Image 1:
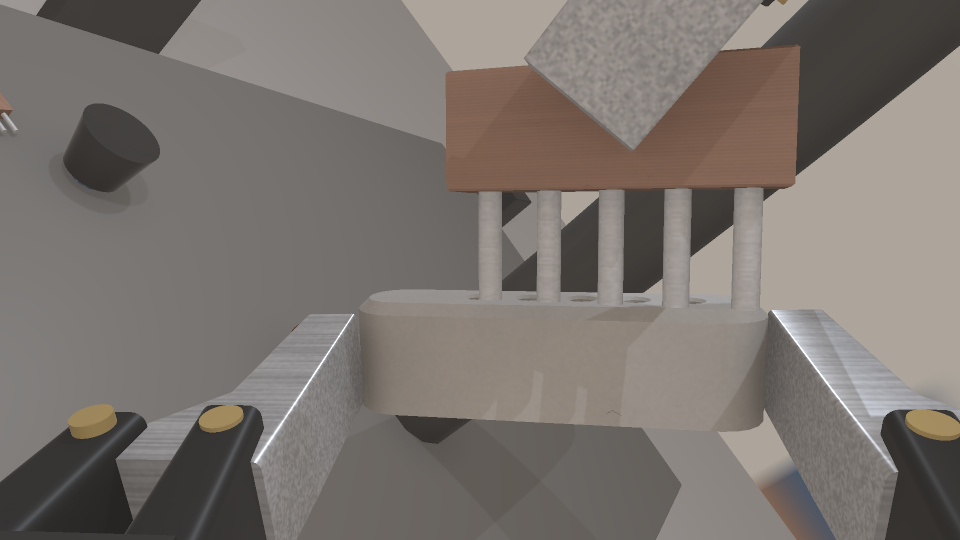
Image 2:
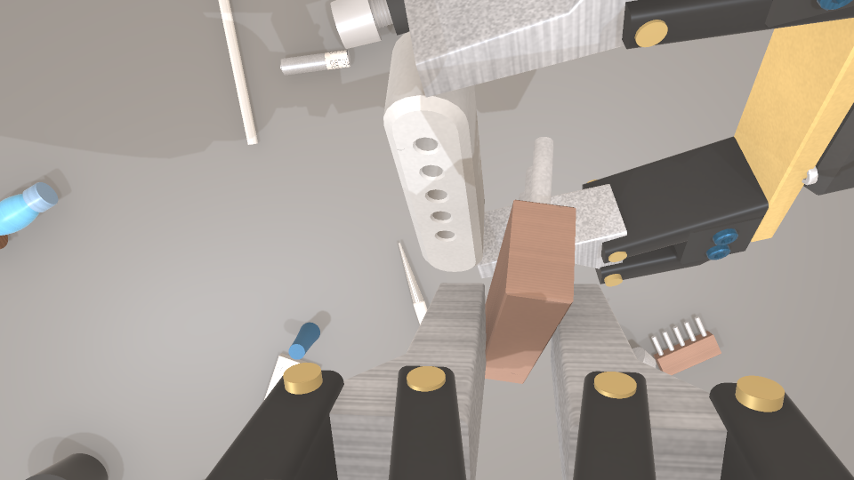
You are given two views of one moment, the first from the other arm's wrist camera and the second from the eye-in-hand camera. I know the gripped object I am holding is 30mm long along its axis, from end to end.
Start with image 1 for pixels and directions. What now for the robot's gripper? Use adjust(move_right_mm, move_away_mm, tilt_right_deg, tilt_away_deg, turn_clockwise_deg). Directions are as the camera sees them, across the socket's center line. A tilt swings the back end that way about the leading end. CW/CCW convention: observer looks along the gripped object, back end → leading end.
adjust(-3.9, 17.7, 0, -4, -9)
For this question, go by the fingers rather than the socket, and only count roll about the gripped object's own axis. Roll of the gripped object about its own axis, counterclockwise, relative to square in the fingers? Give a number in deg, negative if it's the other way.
-9
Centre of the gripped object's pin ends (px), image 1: (610, 303)
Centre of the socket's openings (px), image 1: (581, 298)
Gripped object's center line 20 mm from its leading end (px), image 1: (612, 144)
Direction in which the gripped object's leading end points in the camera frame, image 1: [0.00, 1.00, 0.08]
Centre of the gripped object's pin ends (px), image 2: (527, 195)
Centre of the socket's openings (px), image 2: (437, 196)
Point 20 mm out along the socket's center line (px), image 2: (430, 288)
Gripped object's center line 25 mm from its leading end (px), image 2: (518, 321)
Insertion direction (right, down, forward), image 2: [0.07, -0.87, 0.48]
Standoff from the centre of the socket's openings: 2.9 mm
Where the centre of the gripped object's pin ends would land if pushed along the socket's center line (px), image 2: (527, 183)
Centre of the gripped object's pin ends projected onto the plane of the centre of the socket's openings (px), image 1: (609, 325)
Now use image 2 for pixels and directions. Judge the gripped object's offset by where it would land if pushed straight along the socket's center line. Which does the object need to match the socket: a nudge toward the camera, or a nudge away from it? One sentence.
It needs a nudge away from the camera.
